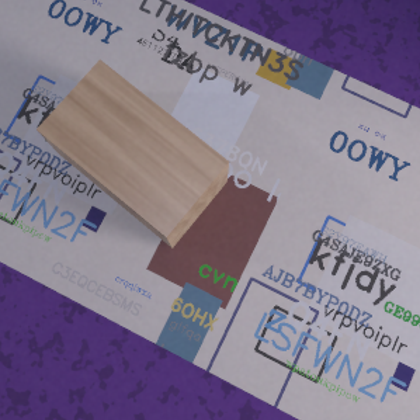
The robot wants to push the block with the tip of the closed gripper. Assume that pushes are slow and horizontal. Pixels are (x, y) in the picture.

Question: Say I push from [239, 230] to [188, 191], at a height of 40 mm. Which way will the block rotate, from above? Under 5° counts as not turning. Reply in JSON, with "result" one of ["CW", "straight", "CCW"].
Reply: {"result": "straight"}
